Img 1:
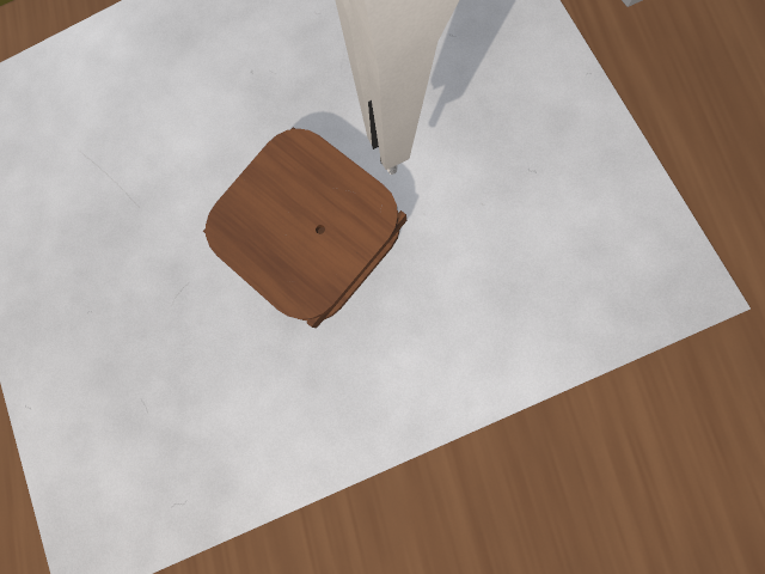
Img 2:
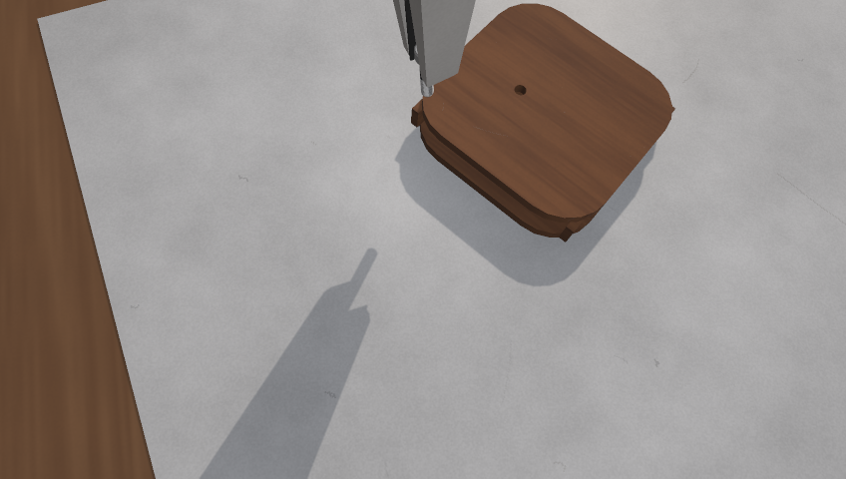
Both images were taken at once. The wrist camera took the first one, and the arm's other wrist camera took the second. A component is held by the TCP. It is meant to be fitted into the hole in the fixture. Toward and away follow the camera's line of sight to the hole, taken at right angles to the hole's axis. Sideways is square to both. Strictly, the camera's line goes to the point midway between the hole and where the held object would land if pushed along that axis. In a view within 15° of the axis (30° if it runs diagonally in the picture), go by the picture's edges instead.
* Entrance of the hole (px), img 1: [320, 229]
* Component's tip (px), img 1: [392, 170]
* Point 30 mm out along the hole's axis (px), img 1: [300, 207]
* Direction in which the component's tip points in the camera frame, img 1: [0.03, 0.26, 0.96]
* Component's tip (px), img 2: [427, 91]
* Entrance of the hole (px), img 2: [520, 89]
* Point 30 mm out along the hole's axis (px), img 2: [542, 29]
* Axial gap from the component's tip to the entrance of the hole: 20.3 mm
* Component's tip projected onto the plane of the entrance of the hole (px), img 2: [423, 128]
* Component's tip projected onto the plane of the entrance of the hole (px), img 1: [396, 188]
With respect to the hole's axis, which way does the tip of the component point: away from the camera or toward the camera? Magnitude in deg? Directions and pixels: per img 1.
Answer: Can't tell exactly from this view: somewhere between 28° toward and 4° away. I'd look again from closer, or from another side.
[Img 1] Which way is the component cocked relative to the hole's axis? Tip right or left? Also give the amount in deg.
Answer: Unclear from this view: somewhere between 13° left and 19° right. A closer look or another angle would help.
